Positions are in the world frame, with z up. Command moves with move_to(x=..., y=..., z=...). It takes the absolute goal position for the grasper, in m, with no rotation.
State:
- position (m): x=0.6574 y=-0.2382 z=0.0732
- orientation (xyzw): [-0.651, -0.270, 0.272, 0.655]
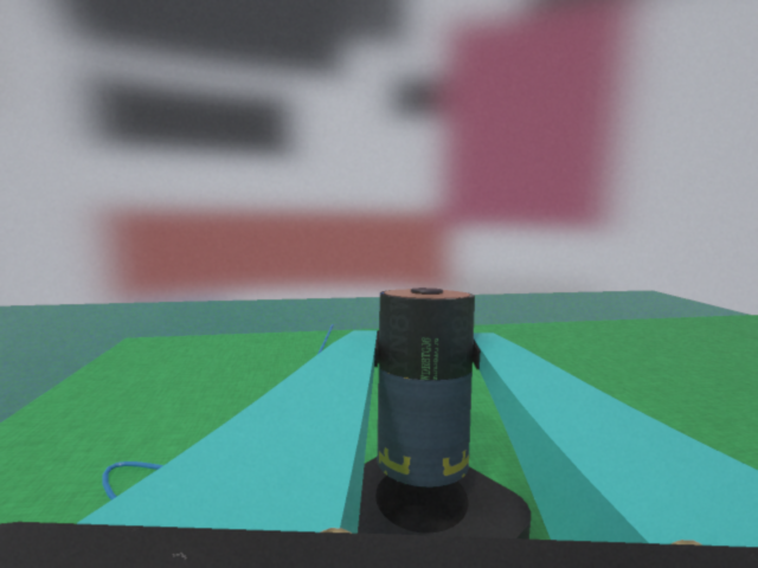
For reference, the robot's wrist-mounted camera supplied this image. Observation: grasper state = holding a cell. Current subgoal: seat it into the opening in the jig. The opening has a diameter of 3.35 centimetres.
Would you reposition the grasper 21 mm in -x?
move_to(x=0.6364, y=-0.2382, z=0.0732)
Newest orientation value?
[-0.651, -0.270, 0.272, 0.655]
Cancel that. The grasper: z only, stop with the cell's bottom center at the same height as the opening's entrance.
move_to(x=0.6574, y=-0.2382, z=0.0600)
